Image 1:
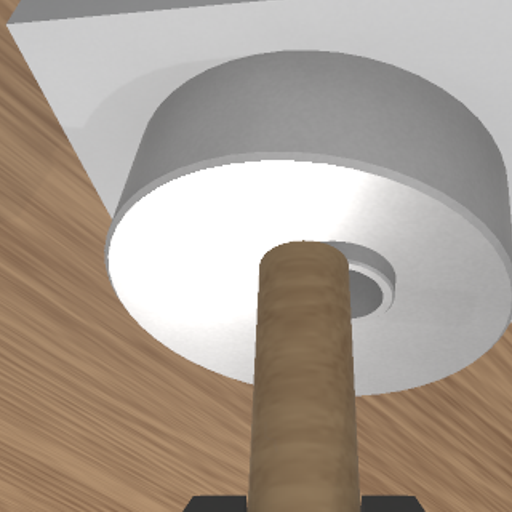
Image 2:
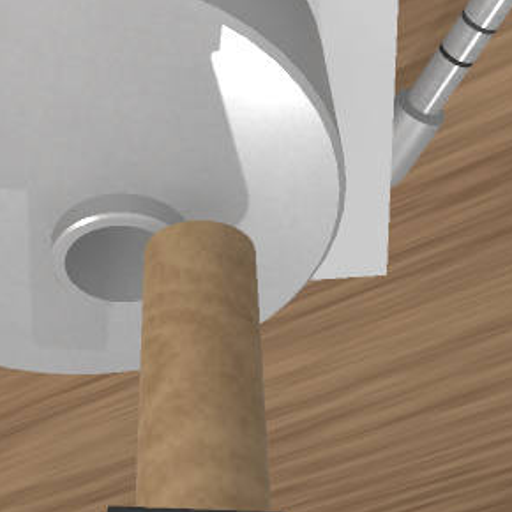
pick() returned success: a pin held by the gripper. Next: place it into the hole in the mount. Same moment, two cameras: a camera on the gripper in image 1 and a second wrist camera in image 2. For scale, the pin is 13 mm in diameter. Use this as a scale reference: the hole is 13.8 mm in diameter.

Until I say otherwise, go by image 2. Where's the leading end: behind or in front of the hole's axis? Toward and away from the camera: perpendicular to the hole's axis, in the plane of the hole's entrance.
In front

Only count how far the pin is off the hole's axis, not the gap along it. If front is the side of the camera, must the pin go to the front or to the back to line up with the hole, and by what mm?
To the back, 4 mm.

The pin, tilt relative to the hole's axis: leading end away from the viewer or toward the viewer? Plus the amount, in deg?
6.5° toward

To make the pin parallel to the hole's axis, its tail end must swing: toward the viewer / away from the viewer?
Toward
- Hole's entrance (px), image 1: (338, 294)
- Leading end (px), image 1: (303, 267)
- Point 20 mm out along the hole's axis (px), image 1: (325, 418)
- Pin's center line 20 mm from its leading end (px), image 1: (303, 398)
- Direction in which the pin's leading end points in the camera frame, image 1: [0.00, -0.70, 0.71]
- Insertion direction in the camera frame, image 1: [0.11, -0.70, 0.71]
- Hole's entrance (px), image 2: (122, 265)
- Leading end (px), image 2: (199, 254)
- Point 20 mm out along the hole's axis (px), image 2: (114, 412)
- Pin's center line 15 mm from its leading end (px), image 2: (201, 372)
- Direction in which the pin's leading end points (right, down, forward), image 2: [0.00, -0.70, 0.71]
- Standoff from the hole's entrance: 2 mm
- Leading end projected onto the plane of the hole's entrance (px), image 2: (199, 241)
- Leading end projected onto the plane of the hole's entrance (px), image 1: (305, 256)

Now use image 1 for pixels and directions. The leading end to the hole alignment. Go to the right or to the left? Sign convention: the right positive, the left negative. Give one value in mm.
5

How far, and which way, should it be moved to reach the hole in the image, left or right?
5 mm right

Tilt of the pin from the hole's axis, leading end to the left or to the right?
Left

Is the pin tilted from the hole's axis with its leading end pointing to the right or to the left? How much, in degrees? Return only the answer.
6.4° left
